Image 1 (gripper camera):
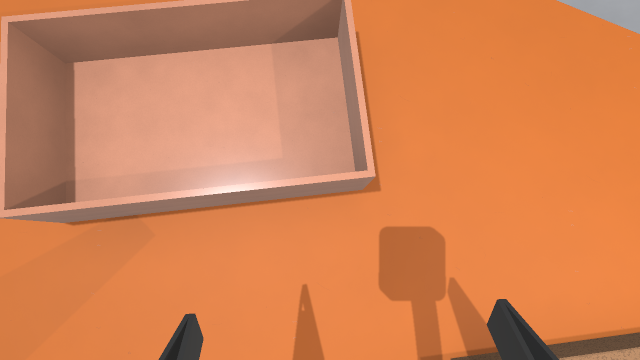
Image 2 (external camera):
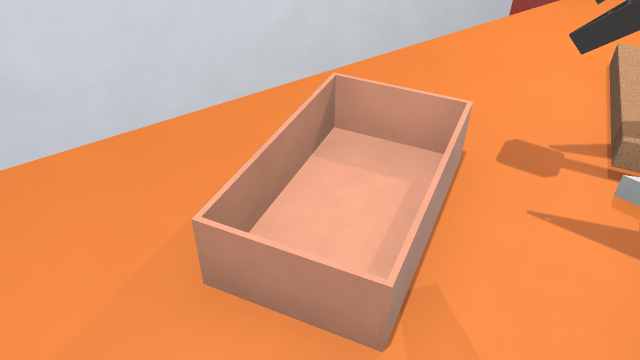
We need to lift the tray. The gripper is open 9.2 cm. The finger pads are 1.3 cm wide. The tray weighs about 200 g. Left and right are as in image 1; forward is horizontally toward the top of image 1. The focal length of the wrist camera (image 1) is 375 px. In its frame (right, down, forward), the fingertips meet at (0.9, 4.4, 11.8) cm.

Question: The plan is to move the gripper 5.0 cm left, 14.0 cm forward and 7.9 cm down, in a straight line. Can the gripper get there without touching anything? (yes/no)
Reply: yes
